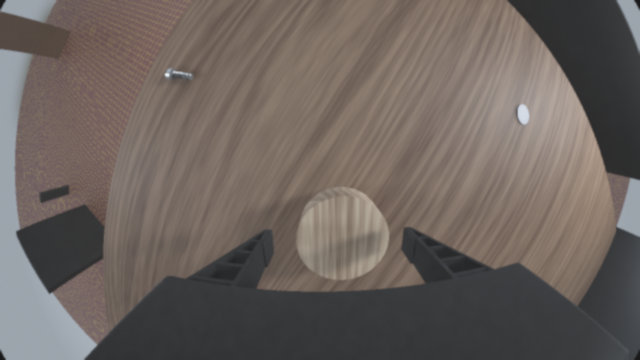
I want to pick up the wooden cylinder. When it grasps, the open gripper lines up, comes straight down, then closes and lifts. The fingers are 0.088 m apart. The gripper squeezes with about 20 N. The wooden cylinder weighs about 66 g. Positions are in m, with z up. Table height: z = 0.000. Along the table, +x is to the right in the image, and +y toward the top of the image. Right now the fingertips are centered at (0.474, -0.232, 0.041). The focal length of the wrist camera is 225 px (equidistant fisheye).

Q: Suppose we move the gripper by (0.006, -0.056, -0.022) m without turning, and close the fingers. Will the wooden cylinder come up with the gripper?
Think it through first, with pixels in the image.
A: Open fingertips: (291, 287) and (392, 284)
Their height above the table: 0.020 m
Way in: clear.
Between the pads: nothing. They close 0.008 m to the side of it.
Answer: No.
